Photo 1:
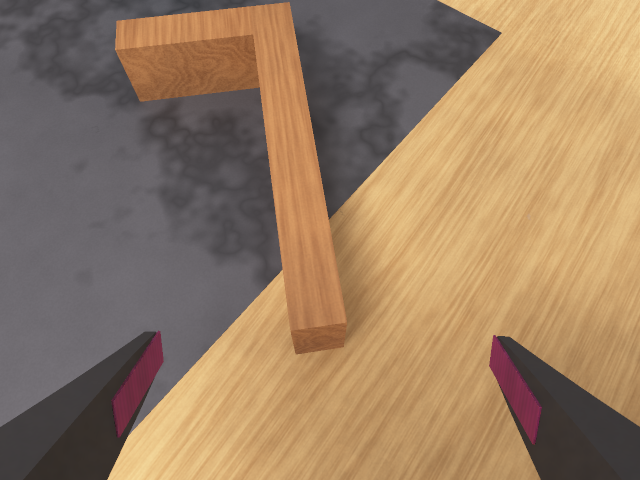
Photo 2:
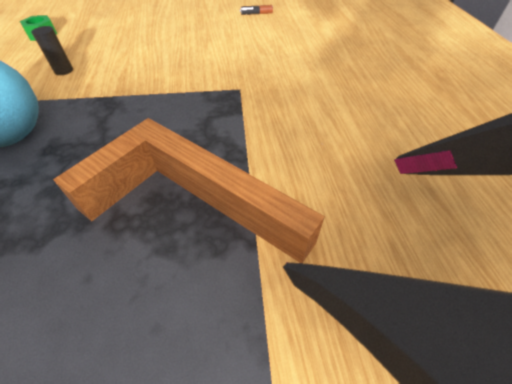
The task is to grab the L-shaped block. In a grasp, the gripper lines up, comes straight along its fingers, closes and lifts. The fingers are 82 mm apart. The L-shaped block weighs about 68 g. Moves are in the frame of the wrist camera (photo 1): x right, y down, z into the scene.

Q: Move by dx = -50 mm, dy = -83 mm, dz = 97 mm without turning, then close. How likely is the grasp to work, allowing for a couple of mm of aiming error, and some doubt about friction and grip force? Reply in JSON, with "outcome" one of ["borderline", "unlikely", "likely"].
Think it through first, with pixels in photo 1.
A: Open fingertips: (121, 114) and (303, 115)
Their height above the table: 7 mm
Way in: a finger hits the L-shaped block at (298, 133).
Answer: {"outcome": "unlikely"}

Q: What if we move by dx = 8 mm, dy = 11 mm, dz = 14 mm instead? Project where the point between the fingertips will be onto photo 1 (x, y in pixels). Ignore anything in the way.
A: (354, 376)
